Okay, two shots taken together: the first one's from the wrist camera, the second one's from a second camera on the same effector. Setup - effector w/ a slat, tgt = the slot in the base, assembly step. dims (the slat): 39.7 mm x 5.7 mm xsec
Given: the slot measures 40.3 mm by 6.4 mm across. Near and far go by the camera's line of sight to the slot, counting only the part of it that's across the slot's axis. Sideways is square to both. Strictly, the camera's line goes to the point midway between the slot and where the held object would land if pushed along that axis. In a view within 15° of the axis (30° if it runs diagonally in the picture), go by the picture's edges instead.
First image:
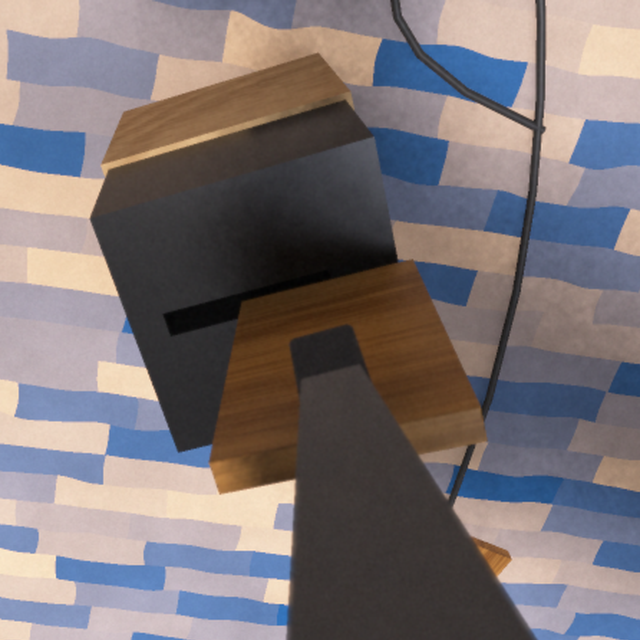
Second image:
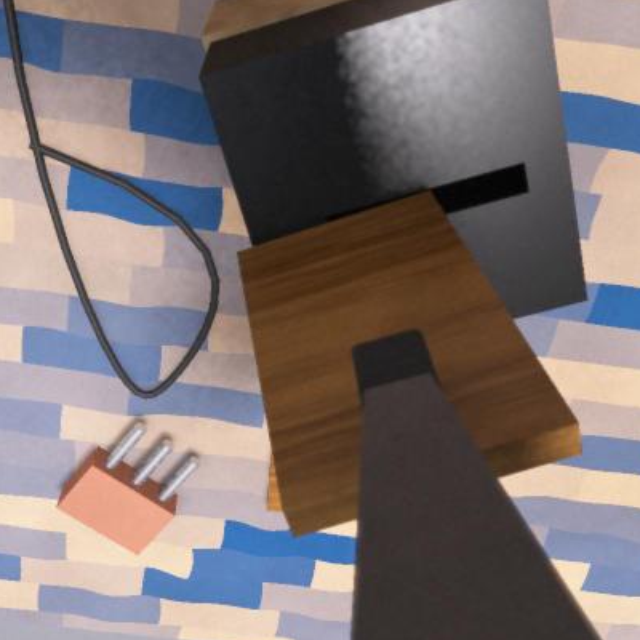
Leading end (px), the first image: [328, 292]
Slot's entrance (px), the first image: [247, 303]
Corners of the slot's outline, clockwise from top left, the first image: [162, 313], [328, 269], [334, 293], [170, 336]
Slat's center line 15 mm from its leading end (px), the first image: [330, 314]
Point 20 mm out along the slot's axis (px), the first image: [252, 343]
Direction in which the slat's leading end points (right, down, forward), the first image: [0.11, -0.38, 0.92]
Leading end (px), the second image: [335, 233]
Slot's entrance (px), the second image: [426, 204]
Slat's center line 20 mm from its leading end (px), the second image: [354, 282]
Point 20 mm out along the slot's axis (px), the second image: [443, 241]
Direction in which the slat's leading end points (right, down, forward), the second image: [-0.11, -0.55, 0.83]
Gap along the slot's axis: 4 mm
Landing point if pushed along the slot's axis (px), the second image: [334, 226]
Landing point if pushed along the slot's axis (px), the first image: [326, 285]
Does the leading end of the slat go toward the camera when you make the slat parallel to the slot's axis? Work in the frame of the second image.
No
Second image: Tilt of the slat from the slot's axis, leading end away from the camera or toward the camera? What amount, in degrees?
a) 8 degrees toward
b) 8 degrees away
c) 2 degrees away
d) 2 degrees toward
a
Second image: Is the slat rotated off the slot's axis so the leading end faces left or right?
Left
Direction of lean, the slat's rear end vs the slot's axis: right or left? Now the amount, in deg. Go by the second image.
4 degrees right
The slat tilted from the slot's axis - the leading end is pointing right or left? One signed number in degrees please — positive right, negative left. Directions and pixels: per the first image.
5
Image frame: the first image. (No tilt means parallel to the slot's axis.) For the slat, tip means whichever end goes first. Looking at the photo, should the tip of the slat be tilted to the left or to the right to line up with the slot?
To the left.
